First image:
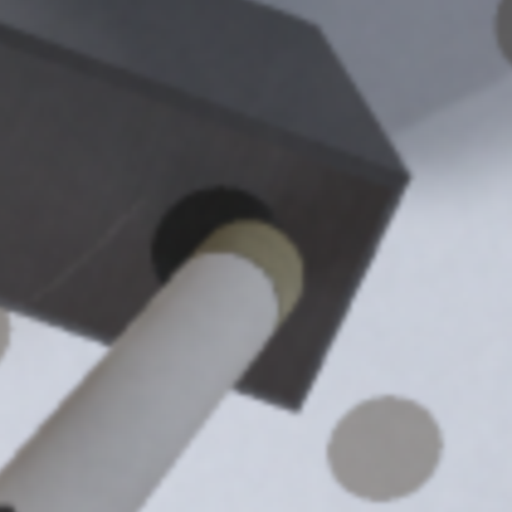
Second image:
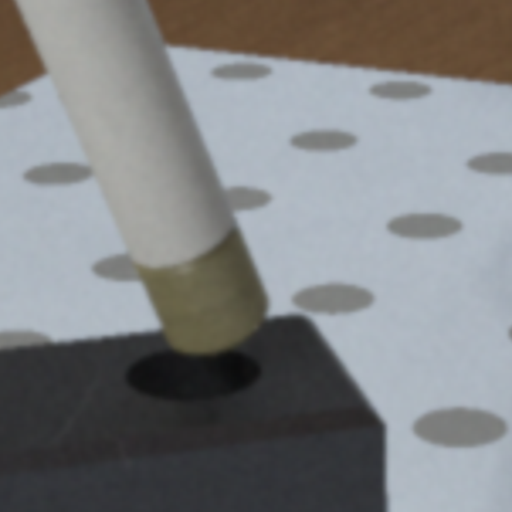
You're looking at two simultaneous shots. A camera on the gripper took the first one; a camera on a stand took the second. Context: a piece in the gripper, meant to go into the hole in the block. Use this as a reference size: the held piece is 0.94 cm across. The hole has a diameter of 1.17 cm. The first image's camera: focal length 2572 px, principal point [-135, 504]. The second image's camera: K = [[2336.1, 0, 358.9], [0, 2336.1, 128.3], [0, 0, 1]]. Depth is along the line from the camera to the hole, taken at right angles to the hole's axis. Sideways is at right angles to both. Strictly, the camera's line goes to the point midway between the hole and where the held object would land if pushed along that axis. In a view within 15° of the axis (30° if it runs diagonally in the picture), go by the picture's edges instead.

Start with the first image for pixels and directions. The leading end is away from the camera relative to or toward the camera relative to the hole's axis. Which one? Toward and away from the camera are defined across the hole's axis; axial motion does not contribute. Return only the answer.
Away
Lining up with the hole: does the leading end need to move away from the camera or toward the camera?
Toward
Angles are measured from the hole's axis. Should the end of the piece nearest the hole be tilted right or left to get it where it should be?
left
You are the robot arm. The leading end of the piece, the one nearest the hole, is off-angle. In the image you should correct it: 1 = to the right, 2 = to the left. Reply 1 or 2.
2
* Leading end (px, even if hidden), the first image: [252, 269]
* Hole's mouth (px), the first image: [217, 249]
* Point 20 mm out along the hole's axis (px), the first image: [245, 328]
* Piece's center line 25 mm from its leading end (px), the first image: [174, 365]
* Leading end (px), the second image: [221, 327]
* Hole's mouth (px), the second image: [193, 373]
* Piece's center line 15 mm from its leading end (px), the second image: [161, 185]
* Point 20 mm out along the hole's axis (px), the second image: [184, 151]
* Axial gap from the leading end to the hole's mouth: 3.7 mm
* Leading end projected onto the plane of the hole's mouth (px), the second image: [223, 367]
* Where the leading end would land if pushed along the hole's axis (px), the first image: [247, 256]
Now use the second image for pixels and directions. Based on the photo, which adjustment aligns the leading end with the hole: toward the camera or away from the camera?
Toward
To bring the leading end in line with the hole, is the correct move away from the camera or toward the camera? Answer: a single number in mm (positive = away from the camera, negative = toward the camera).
-0.9
